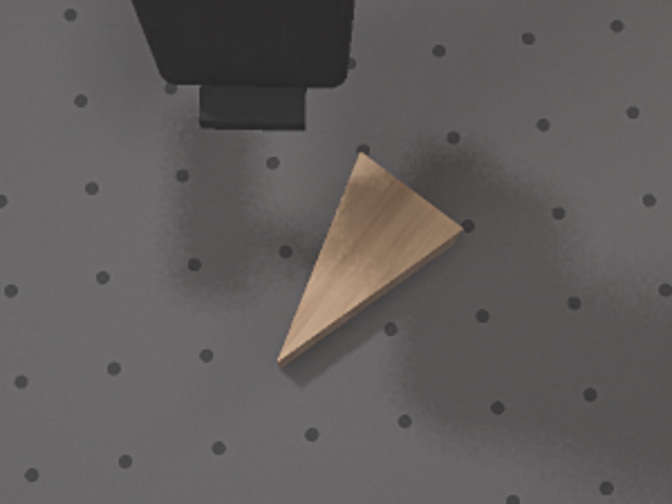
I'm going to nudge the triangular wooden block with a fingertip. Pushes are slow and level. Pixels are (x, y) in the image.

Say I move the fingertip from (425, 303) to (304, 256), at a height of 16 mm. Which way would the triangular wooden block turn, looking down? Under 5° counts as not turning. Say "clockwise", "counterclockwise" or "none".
clockwise
